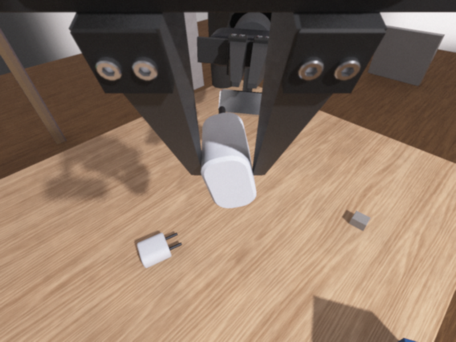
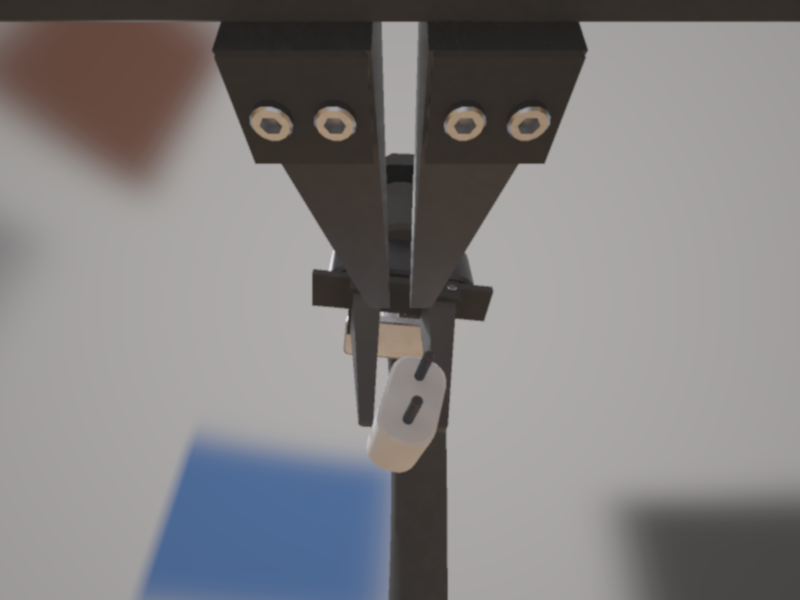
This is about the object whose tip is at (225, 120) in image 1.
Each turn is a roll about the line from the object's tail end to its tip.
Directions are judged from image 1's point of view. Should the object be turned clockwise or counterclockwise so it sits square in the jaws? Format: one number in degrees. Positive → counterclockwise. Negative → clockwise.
-13
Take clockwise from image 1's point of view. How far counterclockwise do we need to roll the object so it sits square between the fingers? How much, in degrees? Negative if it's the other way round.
-13
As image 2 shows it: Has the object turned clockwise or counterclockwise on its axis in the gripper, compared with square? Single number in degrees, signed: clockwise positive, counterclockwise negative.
13
